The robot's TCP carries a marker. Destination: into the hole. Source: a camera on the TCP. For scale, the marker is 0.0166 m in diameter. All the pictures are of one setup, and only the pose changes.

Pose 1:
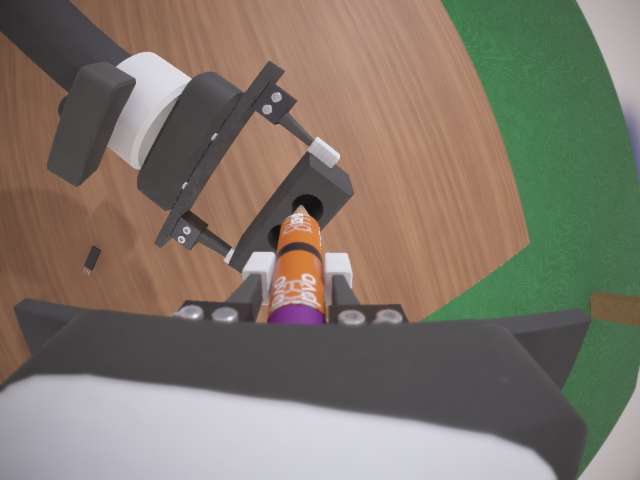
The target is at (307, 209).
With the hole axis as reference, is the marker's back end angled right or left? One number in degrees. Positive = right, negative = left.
2

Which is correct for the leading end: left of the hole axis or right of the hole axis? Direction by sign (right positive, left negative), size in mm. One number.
-3.3

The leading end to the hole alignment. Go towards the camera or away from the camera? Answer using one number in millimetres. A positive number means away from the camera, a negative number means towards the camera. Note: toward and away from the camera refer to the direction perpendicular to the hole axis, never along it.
3.2

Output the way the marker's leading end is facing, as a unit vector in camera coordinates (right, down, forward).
[-0.04, -0.47, 0.88]

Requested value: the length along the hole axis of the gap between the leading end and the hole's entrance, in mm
4.3 mm

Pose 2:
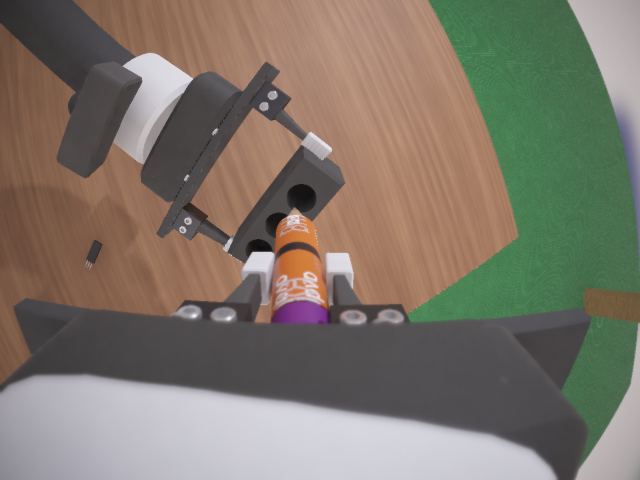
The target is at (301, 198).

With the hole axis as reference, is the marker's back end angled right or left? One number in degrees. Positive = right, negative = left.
4

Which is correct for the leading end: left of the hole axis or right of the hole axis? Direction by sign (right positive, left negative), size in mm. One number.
-3.0

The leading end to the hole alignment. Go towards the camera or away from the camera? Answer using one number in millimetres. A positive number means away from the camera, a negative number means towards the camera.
0.8

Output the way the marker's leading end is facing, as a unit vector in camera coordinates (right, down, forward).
[-0.09, -0.45, 0.89]

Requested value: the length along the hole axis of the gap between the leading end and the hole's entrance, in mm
19.0 mm

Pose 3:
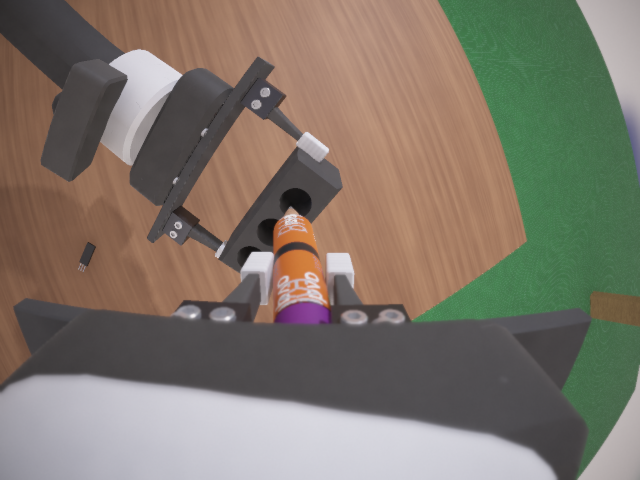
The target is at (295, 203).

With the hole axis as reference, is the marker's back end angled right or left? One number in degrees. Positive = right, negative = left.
7

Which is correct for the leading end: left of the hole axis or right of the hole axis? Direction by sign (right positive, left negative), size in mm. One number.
-2.0

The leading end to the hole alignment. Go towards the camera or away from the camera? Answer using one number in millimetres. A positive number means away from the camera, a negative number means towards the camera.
-0.5

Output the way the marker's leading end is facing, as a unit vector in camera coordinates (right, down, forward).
[-0.12, -0.45, 0.88]

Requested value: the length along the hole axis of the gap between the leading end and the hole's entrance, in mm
6.2 mm

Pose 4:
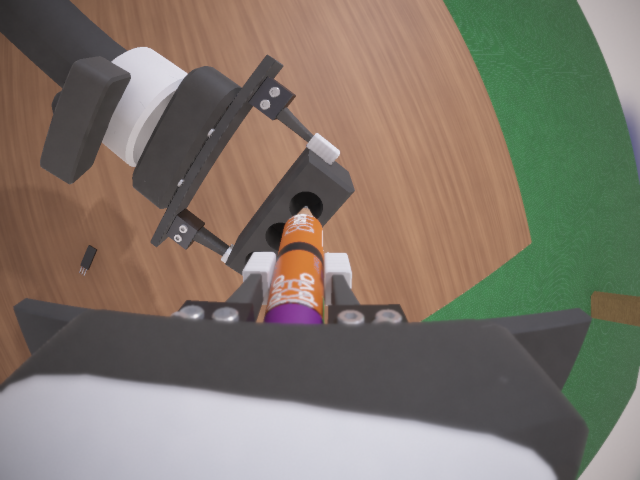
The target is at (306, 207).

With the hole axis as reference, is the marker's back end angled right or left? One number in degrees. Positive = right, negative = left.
0

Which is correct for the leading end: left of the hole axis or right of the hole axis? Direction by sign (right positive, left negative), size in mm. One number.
-0.1

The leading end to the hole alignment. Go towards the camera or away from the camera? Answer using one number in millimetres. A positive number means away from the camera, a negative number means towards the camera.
0.0

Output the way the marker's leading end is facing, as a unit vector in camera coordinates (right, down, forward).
[0.00, -0.46, 0.89]

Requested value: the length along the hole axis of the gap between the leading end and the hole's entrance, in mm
0.2 mm

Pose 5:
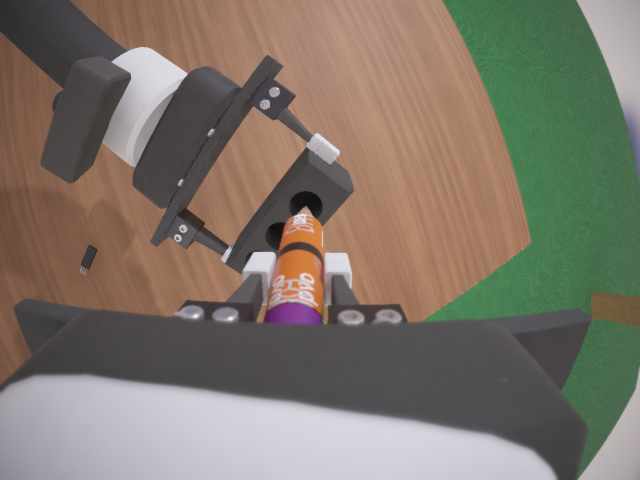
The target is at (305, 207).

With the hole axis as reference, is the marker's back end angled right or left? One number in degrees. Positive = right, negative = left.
0

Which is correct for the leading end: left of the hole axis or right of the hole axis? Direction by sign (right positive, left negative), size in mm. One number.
0.0

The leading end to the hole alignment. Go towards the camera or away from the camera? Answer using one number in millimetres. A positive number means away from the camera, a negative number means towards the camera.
0.0

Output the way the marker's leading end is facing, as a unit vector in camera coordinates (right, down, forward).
[0.00, -0.46, 0.89]

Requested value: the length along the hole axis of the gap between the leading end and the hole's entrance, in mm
0.6 mm

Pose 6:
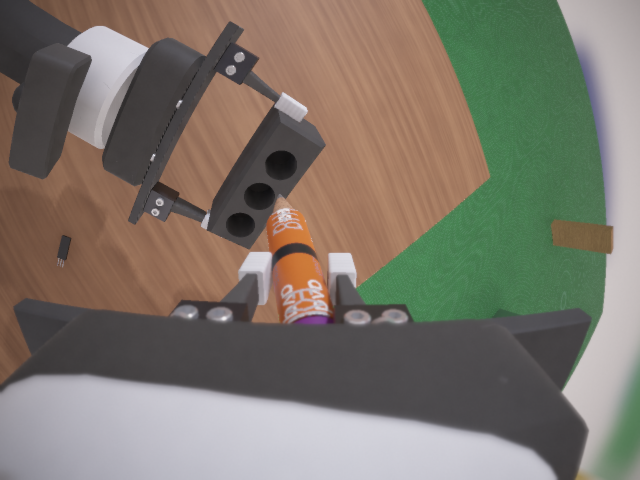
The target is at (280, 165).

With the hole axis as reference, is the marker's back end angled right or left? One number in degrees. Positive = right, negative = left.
2

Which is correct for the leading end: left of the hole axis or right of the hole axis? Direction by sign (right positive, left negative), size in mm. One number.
-3.0

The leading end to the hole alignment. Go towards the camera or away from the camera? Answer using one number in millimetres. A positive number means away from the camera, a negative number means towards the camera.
-9.0

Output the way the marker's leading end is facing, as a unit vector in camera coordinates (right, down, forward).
[-0.20, -0.56, 0.80]

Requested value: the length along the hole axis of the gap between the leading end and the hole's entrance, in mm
15.8 mm
